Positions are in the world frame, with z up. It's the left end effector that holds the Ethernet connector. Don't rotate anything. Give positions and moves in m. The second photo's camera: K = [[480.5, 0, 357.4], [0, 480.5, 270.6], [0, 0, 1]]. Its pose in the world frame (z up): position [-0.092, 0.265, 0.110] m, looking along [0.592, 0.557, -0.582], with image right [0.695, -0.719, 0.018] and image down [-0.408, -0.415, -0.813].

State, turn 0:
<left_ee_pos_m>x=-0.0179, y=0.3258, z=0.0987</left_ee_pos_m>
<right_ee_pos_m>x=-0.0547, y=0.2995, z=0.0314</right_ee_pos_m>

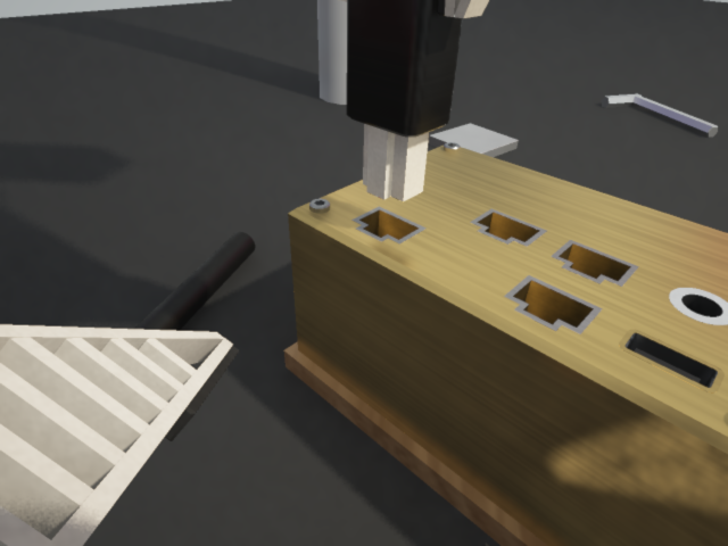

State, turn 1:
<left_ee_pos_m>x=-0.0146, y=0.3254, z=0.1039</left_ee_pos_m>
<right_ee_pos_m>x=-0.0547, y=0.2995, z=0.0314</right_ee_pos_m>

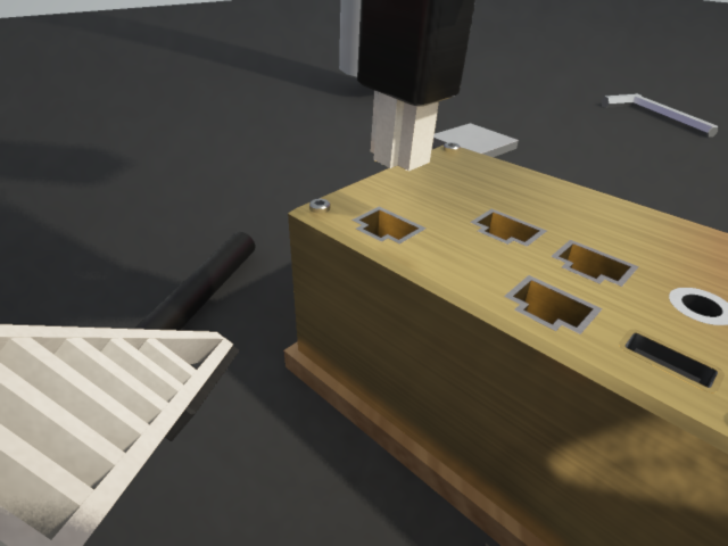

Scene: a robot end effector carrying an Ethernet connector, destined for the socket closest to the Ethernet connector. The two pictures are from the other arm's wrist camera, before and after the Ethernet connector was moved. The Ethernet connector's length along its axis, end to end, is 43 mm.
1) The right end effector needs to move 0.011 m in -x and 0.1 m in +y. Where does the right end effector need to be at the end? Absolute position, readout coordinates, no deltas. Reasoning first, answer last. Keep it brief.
Now at x=-0.0547, y=0.2995, z=0.0314
Move by x=-0.0110, y=0.1000, z=0.0000
x: -0.0547 - 0.0110 = -0.0657
y: 0.2995 + 0.1000 = 0.3995
z: 0.0314 + 0.0000 = 0.0314
Answer: x=-0.0657, y=0.3995, z=0.0314
